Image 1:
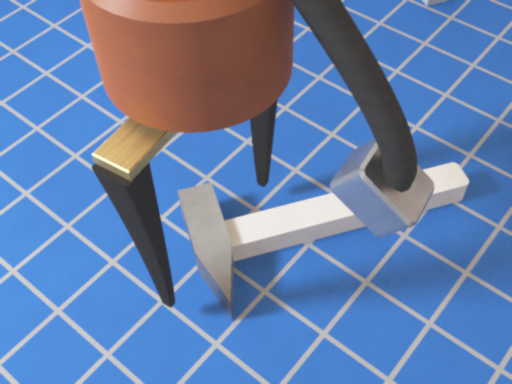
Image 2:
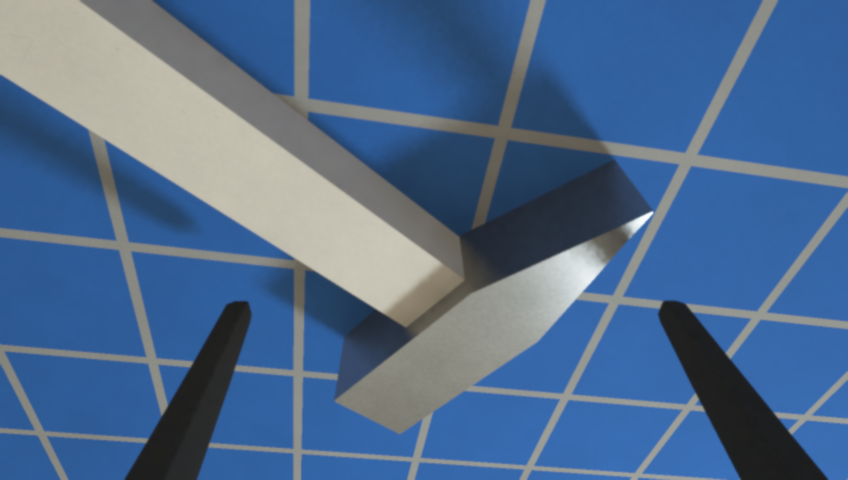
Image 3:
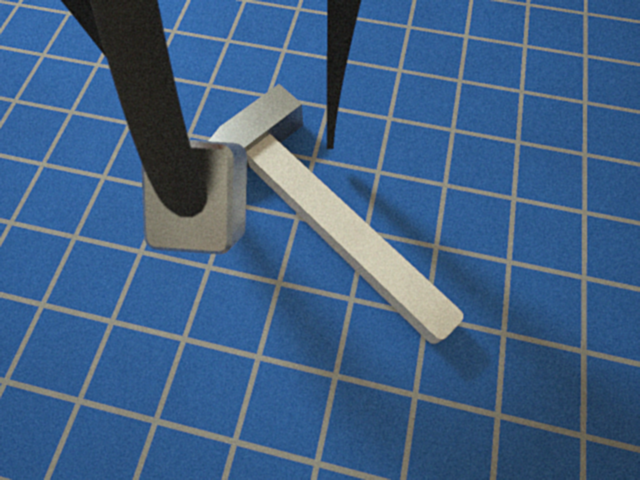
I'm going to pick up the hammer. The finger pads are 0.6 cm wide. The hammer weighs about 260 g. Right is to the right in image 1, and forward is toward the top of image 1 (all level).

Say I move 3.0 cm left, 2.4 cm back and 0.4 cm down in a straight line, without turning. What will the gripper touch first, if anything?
The hammer
